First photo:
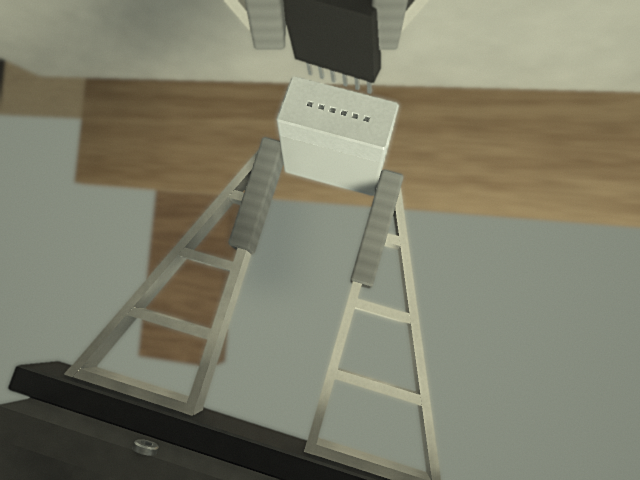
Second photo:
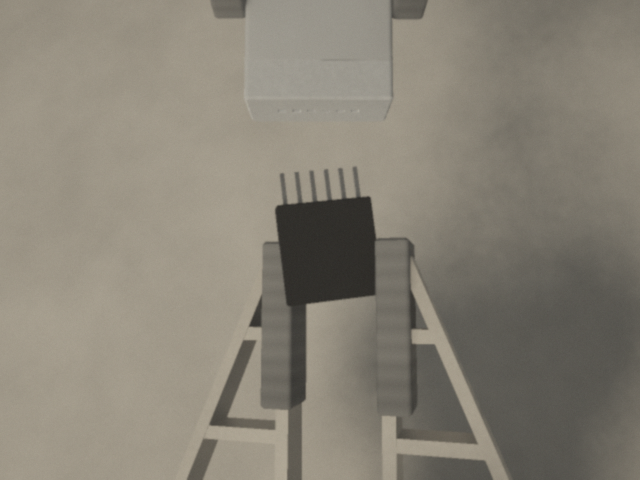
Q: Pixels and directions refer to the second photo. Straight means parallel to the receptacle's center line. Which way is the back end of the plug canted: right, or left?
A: It's canted right.
